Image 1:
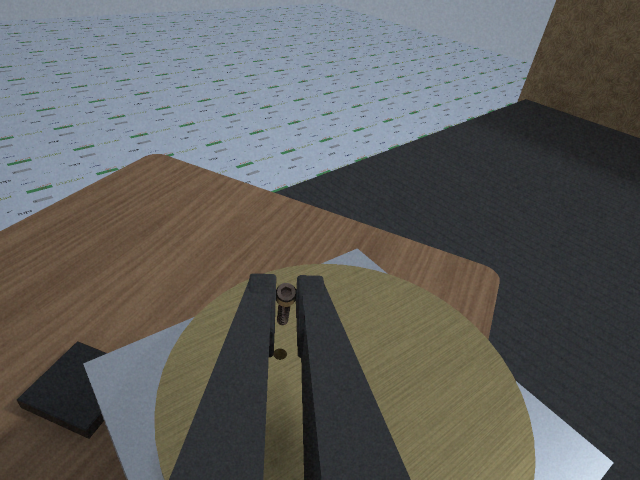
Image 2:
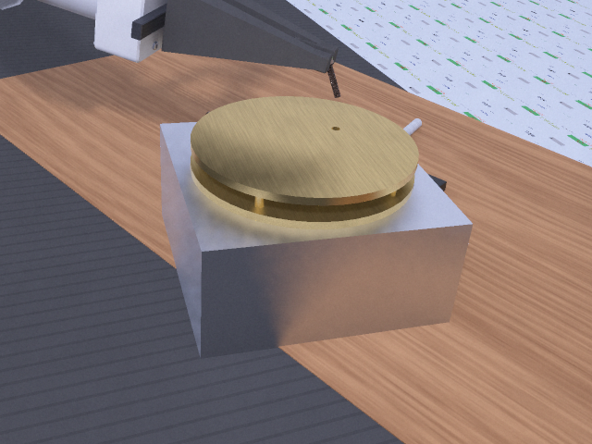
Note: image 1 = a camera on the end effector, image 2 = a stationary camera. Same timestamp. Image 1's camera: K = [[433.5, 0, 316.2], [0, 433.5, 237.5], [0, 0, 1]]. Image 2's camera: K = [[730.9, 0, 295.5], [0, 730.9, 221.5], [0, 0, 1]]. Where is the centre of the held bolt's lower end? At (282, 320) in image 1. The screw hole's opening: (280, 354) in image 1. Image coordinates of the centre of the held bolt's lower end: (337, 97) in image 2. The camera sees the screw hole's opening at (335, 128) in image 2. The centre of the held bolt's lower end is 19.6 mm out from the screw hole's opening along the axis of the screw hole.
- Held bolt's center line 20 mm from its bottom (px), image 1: (285, 297)
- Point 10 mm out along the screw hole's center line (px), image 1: (281, 336)
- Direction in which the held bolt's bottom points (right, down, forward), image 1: [-0.11, 0.51, 0.85]
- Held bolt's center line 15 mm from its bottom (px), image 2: (330, 72)
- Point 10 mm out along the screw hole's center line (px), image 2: (337, 112)
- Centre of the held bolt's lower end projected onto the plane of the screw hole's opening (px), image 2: (334, 128)
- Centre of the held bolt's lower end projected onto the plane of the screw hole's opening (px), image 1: (279, 356)

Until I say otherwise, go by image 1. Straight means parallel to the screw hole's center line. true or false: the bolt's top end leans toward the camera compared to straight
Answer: true

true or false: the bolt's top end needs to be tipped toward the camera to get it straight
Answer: false

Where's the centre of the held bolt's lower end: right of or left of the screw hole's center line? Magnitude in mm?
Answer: 0.0 mm

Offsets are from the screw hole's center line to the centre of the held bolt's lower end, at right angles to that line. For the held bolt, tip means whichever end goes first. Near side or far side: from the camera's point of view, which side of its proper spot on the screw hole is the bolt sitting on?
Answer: Near side

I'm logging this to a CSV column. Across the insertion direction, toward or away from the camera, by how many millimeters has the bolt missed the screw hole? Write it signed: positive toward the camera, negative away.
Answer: 1.0
